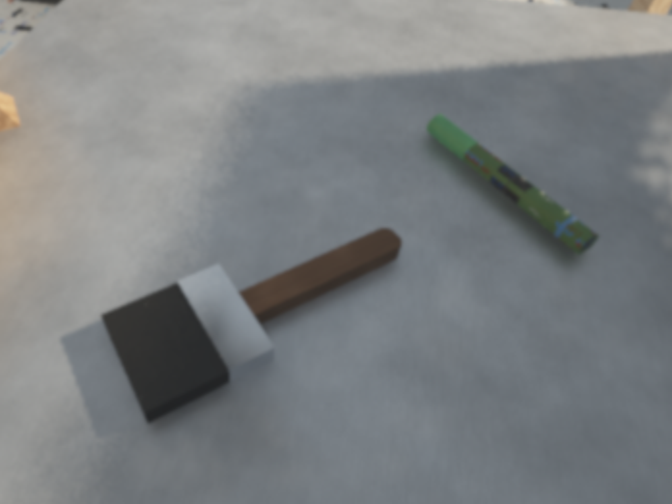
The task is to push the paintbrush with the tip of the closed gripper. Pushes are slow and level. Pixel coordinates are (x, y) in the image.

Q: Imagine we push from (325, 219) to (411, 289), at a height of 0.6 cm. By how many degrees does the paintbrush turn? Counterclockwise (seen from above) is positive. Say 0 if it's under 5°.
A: -25
